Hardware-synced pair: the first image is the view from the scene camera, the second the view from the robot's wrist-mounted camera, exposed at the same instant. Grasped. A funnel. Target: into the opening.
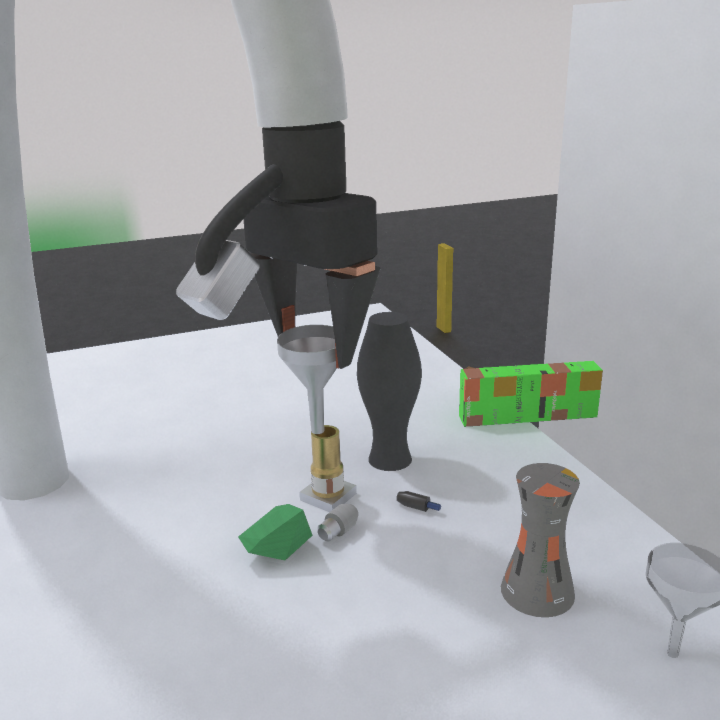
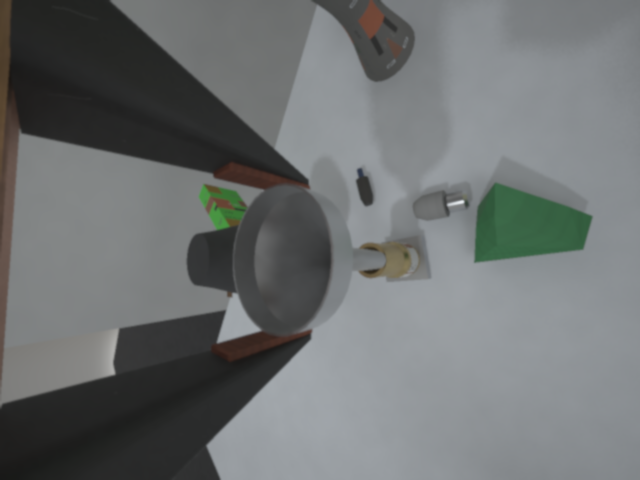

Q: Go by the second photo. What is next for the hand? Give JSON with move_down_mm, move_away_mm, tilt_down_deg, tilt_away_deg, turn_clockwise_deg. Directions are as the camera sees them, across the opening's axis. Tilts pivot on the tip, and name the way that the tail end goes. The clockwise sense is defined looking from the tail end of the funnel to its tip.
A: {"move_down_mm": 0.1, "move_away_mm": 8.1, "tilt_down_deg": 1, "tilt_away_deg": 1, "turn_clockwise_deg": 0}
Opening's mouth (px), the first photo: (325, 431)
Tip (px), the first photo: (317, 430)
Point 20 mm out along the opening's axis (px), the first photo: (324, 409)
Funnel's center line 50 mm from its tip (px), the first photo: (314, 372)
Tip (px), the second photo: (377, 259)
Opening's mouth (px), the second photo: (369, 260)
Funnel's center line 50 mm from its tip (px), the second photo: (325, 258)
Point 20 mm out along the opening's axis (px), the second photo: (352, 260)
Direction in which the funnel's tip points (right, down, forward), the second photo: [0.64, 0.07, 0.76]
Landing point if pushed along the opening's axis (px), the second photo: (381, 259)
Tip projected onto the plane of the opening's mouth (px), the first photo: (318, 436)
